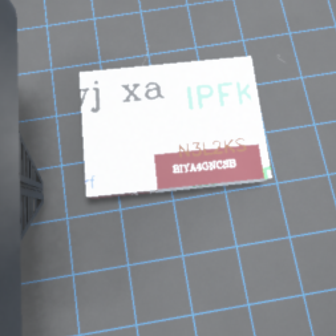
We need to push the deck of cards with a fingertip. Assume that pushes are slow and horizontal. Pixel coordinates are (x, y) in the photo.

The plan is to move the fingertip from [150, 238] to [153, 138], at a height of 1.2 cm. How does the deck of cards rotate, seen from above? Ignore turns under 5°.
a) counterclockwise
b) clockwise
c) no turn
b
